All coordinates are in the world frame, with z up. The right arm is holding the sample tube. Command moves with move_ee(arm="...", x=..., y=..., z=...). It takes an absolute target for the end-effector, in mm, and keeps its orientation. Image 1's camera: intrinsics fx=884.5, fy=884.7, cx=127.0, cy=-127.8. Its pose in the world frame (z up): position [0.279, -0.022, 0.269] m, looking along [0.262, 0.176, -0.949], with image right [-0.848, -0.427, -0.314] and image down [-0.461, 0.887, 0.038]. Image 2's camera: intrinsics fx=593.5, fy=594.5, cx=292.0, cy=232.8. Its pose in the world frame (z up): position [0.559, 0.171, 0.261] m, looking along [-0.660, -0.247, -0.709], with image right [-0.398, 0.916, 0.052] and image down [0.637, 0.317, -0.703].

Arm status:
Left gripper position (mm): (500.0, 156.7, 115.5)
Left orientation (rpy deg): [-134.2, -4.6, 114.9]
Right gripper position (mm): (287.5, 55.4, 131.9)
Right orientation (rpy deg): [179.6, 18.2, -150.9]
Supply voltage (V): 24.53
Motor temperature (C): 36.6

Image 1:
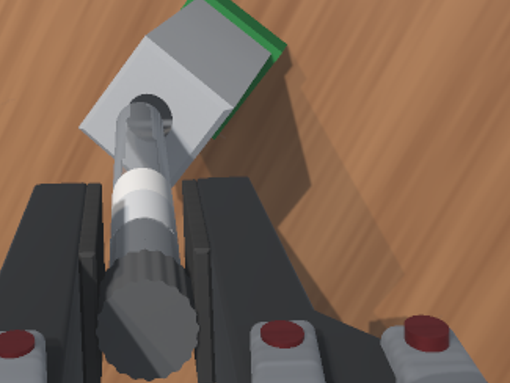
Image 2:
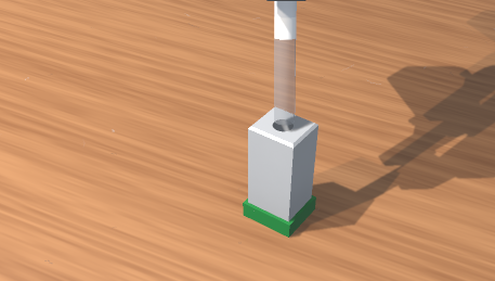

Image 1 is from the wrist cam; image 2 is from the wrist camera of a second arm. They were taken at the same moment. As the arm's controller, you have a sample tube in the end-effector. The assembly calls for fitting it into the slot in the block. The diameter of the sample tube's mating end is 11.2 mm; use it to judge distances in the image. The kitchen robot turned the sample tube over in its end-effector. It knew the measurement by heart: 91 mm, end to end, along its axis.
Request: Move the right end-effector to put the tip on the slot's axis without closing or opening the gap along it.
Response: move_ee(arm="right", x=286.5, y=54.1, z=131.9)
